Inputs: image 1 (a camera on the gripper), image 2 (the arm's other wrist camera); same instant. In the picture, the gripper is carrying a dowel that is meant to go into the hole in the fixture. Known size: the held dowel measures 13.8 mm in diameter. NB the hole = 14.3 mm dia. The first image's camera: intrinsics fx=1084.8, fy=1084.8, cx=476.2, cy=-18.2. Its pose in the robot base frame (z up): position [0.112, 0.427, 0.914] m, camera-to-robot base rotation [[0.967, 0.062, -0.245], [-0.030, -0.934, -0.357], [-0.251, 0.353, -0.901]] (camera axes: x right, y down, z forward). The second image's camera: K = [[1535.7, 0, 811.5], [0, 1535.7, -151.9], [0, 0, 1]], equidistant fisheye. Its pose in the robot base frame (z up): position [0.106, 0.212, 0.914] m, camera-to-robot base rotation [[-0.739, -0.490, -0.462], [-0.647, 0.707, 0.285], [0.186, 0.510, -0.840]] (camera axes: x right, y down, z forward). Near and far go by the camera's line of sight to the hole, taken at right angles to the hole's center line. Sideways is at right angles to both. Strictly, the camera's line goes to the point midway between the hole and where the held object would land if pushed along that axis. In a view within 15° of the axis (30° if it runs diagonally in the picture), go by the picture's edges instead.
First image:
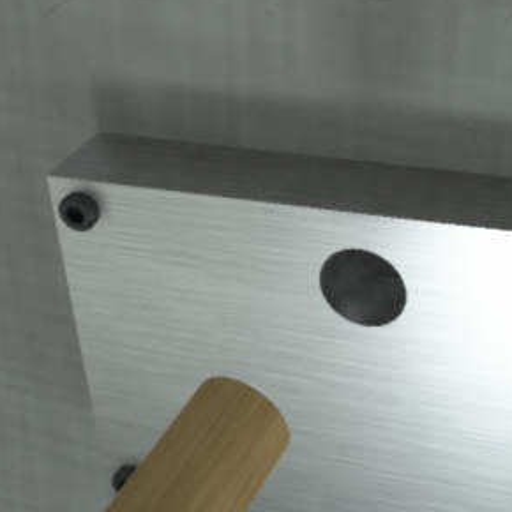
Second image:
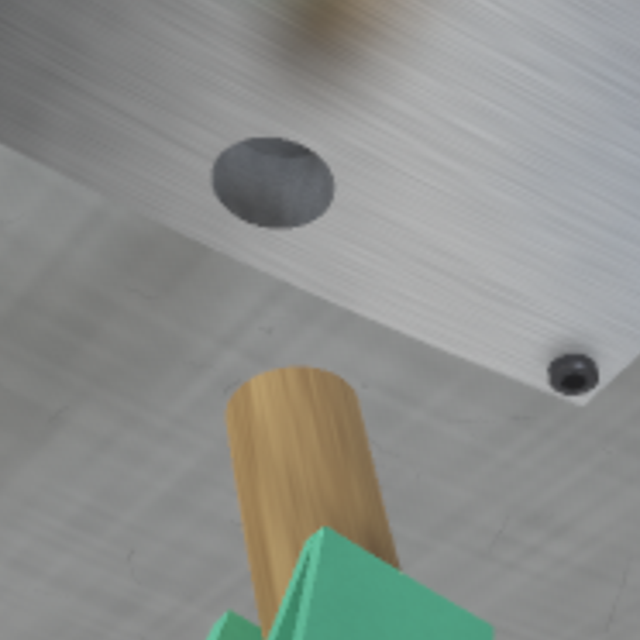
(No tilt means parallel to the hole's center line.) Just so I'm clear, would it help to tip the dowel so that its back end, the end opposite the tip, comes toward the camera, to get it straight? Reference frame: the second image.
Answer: No
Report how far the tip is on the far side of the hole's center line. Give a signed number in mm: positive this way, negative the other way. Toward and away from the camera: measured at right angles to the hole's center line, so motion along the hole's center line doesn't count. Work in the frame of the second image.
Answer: 3.2
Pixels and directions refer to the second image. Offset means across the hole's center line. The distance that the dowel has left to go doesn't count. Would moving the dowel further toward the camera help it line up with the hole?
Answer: Yes
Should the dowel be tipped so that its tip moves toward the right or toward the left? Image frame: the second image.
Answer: Its tip should move toward the right.
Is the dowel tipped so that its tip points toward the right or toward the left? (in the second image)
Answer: Its tip points toward the left.
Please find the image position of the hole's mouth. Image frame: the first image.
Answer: (362, 288)
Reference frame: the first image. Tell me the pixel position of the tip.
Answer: (243, 416)
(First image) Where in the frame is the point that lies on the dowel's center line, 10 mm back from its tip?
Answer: (198, 480)
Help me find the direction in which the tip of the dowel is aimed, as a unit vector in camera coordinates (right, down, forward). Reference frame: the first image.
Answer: [0.38, -0.47, 0.80]
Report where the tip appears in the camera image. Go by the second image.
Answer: (292, 412)
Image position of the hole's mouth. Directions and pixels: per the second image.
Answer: (272, 184)
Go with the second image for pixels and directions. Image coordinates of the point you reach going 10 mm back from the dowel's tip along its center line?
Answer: (307, 488)
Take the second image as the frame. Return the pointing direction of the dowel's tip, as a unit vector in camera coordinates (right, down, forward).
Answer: [-0.38, -0.47, 0.80]
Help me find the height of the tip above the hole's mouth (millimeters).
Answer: 29.9 mm
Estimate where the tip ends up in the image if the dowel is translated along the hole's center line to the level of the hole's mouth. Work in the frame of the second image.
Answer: (308, 208)
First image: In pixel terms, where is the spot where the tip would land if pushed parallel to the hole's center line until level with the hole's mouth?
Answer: (330, 277)
